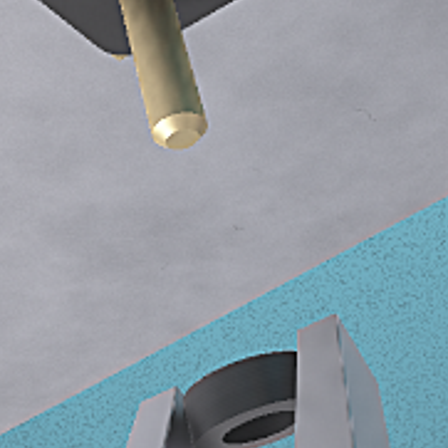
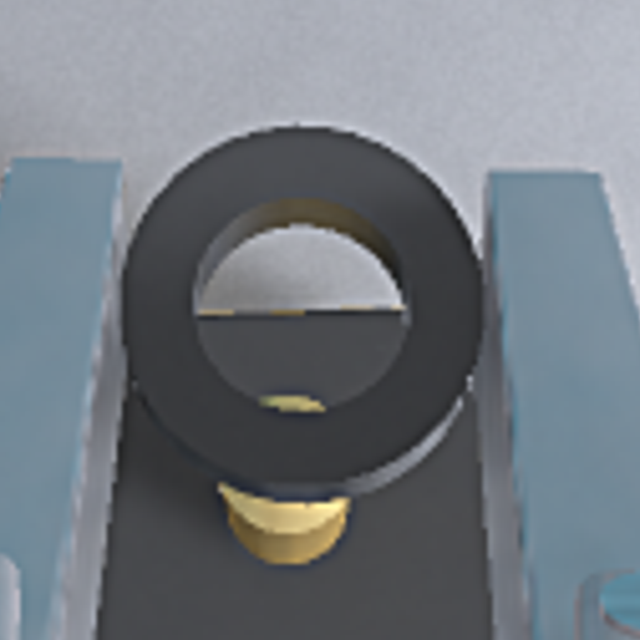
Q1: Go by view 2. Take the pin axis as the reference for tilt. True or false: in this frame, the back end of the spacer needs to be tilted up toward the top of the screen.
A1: False
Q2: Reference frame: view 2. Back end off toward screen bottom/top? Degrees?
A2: Toward screen top, 3°
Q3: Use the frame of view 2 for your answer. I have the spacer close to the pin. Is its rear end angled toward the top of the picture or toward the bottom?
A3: Top
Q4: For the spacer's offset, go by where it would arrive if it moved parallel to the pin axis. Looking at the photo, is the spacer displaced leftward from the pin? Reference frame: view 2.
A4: No
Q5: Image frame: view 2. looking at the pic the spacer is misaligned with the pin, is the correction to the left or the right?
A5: to the left
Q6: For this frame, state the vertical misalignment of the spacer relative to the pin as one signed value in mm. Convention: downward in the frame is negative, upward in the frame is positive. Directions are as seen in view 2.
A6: +3.5 mm
